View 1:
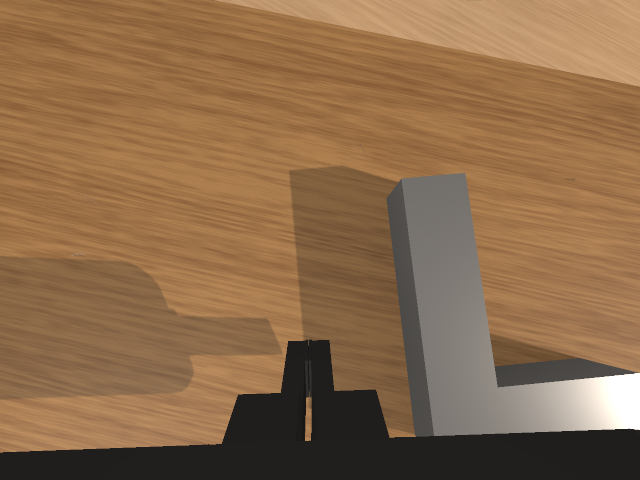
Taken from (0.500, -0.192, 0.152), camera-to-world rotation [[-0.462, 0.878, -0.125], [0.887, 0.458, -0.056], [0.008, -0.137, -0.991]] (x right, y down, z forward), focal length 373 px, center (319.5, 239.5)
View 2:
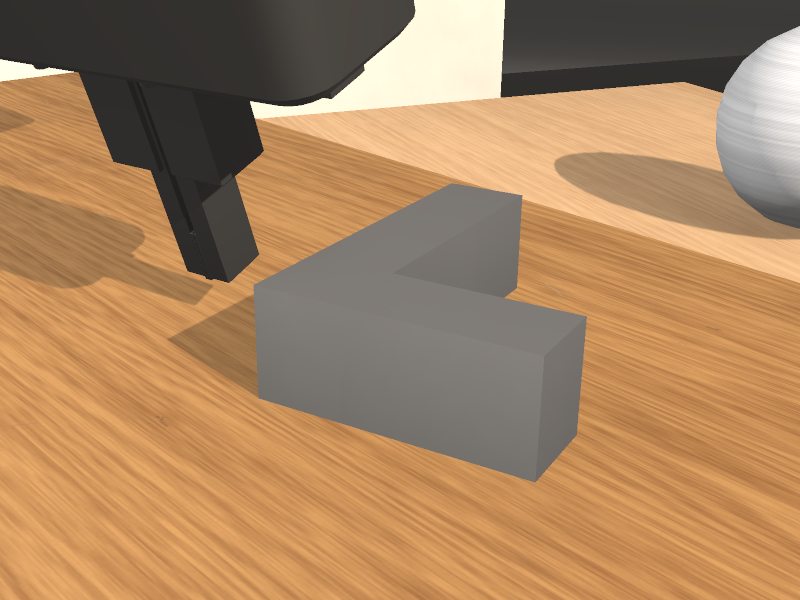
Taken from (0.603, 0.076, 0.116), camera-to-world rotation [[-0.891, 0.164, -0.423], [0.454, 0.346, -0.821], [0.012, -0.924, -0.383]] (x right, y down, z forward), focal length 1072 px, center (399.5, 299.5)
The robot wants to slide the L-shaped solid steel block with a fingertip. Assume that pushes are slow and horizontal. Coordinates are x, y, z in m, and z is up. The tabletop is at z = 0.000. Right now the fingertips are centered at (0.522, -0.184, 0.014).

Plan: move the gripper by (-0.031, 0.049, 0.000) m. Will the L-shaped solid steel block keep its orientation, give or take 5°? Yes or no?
Yes
